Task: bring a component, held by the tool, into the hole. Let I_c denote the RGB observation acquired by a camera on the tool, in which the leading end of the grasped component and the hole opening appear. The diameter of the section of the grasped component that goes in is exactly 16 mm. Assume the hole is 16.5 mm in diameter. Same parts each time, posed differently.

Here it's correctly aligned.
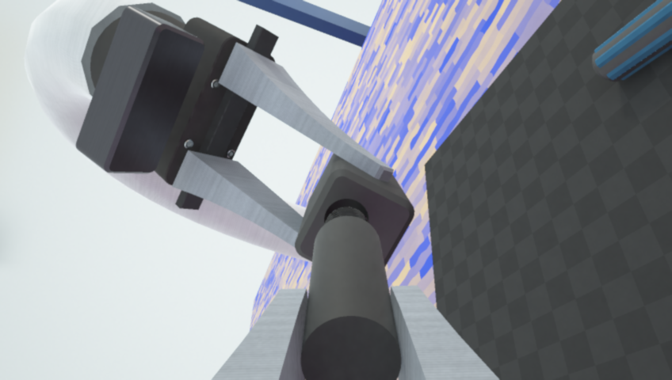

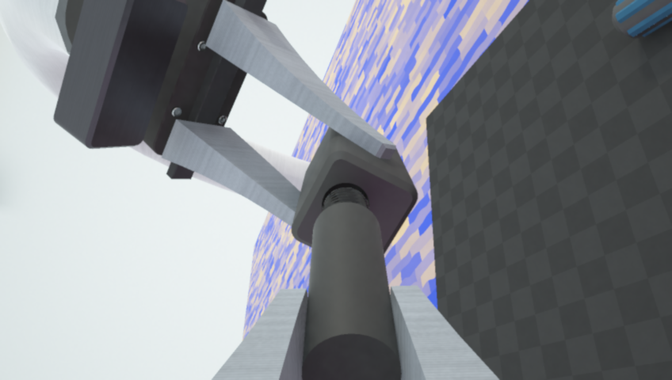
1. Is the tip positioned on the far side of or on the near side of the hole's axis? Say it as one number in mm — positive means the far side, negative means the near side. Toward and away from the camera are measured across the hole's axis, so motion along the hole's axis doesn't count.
+0.2

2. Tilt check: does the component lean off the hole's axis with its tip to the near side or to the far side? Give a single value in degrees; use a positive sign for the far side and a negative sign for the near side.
0

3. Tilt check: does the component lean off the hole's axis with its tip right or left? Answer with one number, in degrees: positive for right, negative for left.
0

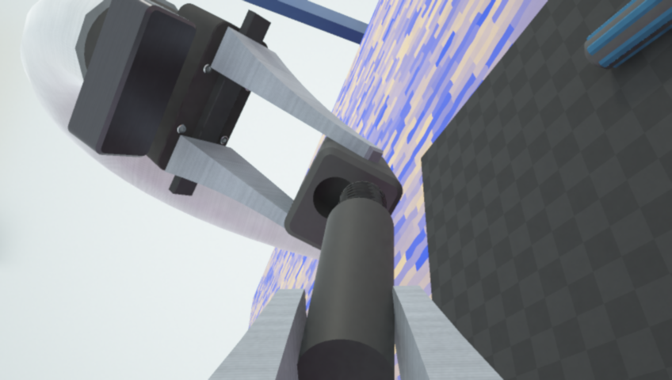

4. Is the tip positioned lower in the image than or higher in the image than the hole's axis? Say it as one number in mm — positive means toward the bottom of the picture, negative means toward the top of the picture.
-2.2

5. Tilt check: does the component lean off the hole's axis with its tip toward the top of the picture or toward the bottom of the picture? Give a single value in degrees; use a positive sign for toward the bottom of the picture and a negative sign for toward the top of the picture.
-10

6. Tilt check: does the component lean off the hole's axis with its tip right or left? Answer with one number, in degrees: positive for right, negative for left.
+5

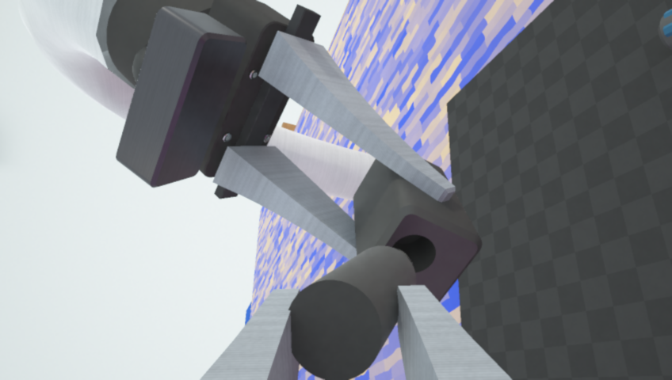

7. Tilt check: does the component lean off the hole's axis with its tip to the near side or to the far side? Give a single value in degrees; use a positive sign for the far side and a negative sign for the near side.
+30

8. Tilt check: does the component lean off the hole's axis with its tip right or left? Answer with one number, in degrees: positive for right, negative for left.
+7

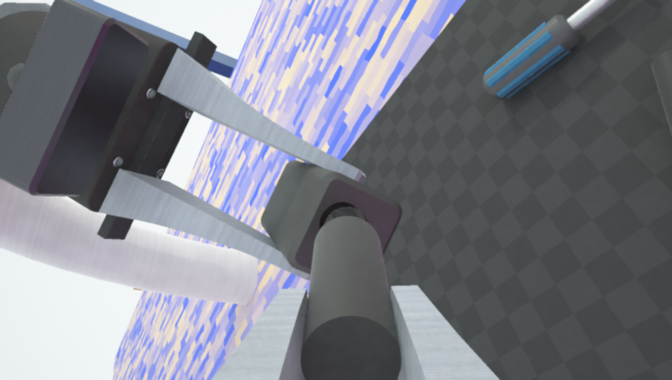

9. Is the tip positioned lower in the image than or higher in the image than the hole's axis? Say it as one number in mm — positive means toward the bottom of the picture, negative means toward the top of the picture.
0.0

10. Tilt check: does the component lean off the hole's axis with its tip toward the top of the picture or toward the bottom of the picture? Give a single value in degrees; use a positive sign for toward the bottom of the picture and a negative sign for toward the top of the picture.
-4

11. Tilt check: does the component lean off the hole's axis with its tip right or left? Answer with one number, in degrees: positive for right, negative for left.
+19

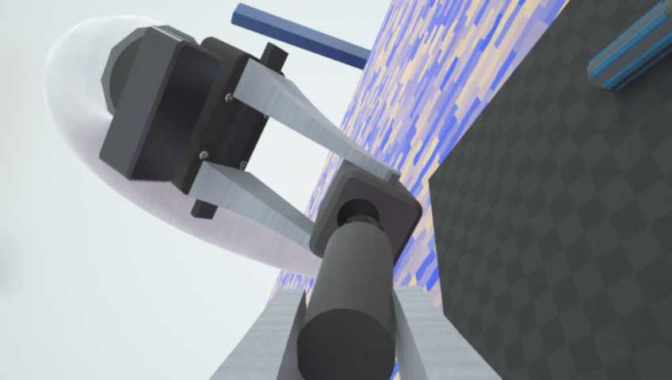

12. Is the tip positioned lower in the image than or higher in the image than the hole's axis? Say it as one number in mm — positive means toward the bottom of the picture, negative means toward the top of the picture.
+1.9

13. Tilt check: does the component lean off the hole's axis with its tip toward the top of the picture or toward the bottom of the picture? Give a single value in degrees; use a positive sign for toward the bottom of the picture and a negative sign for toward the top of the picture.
0

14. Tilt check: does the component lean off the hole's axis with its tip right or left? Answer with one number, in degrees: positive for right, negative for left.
+4

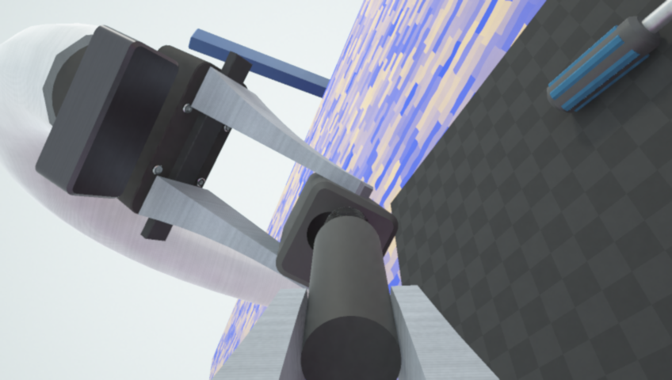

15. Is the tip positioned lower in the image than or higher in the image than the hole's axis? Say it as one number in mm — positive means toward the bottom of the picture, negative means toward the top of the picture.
-3.1

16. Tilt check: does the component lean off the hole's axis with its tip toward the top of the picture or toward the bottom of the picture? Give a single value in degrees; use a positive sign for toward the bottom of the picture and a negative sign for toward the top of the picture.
-7

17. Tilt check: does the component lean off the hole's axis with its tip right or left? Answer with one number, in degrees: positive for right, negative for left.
+5

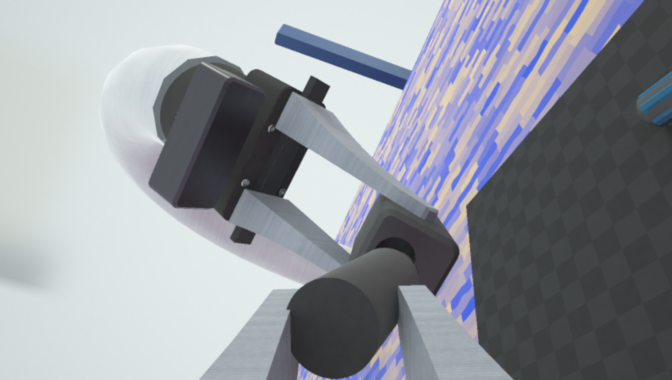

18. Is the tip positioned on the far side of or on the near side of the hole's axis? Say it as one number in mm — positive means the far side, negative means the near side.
-0.1

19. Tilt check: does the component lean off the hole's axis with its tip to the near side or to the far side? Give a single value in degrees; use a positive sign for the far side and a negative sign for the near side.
+12

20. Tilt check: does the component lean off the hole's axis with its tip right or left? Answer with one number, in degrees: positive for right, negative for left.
+9
